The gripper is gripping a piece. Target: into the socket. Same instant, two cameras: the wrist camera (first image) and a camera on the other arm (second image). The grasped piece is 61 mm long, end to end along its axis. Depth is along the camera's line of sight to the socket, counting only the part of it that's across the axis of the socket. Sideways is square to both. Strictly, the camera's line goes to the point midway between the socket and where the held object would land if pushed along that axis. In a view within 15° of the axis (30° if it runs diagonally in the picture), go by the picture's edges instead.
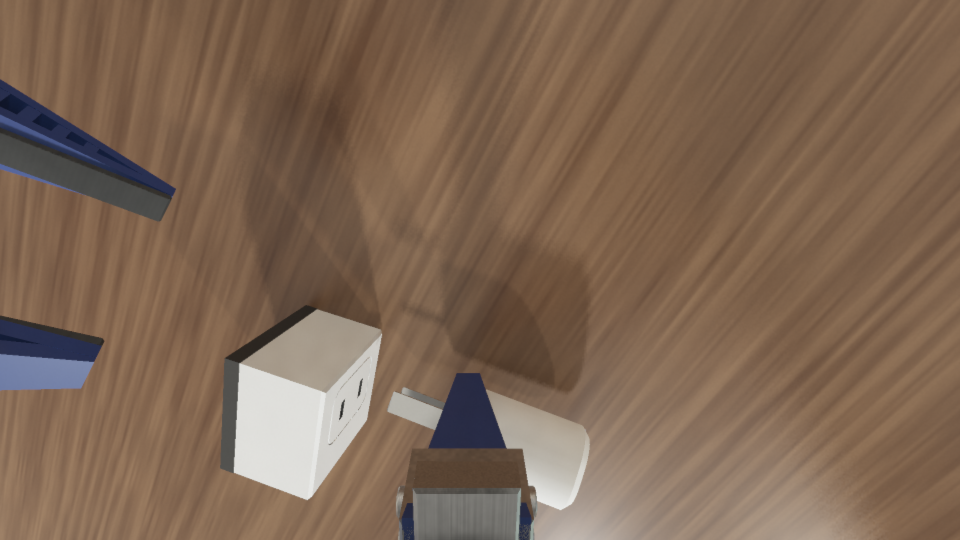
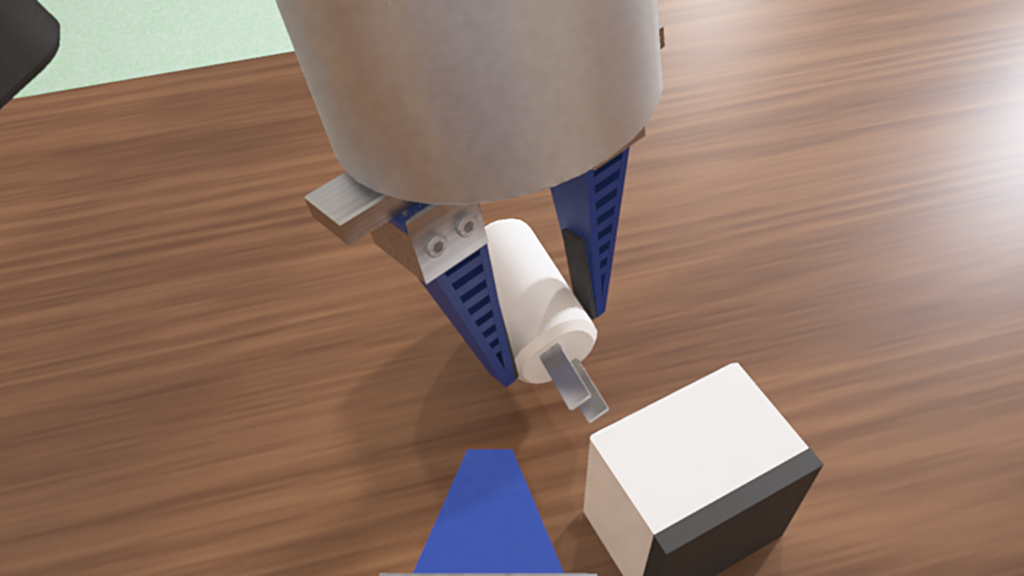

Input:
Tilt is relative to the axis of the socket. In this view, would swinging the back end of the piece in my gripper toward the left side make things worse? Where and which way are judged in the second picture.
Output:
No
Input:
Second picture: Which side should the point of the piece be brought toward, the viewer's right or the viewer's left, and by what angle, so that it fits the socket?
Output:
The viewer's right, 3°
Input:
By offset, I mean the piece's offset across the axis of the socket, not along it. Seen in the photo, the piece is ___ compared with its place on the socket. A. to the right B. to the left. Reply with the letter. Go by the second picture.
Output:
B
